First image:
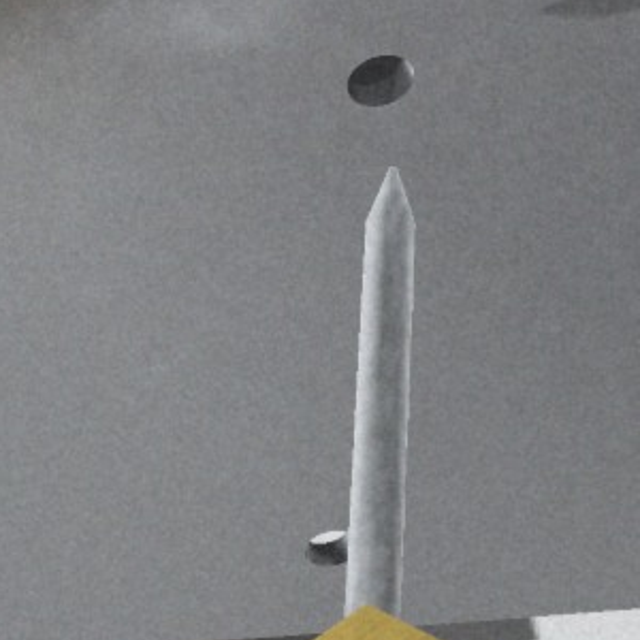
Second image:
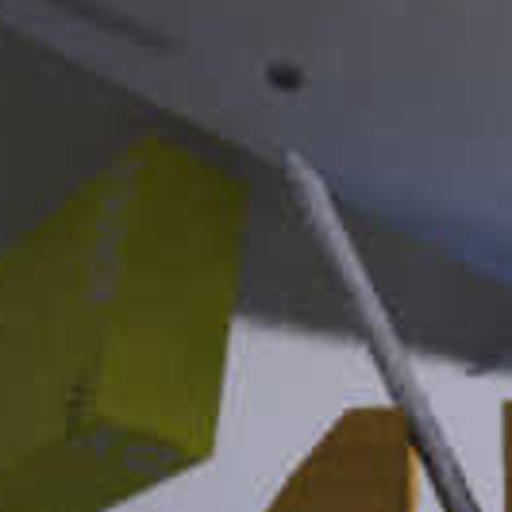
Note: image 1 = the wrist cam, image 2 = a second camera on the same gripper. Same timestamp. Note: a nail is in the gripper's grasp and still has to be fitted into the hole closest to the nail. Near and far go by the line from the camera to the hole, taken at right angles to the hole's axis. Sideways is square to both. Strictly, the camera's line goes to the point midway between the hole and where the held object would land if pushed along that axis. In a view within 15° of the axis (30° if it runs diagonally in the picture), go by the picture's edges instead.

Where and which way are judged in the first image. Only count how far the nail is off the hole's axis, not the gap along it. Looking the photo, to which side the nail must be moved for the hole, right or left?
Right

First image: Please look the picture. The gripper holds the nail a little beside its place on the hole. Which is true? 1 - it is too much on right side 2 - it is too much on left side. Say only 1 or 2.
2

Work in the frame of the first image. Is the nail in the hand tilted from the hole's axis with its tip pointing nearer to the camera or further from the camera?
Nearer

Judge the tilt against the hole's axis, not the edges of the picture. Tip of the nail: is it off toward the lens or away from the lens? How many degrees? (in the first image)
Toward the lens, 9°

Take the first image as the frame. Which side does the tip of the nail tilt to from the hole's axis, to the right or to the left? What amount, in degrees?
Right, 22 degrees

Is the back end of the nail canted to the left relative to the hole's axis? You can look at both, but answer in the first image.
Yes

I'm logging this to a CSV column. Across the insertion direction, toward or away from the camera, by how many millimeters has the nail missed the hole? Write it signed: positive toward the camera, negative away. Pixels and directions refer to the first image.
1.2
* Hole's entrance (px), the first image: (380, 81)
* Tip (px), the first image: (393, 167)
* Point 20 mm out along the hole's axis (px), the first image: (488, 292)
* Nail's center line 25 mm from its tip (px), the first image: (375, 548)
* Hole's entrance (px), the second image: (285, 76)
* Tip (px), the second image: (291, 153)
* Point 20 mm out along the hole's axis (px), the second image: (267, 231)
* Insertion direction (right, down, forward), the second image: [0.00, -0.82, 0.57]
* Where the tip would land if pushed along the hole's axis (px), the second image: (298, 87)
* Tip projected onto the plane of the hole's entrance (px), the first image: (349, 79)

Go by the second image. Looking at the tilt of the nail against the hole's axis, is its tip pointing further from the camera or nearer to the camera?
Further

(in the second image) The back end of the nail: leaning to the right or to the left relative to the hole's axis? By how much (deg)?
Right, 23 degrees
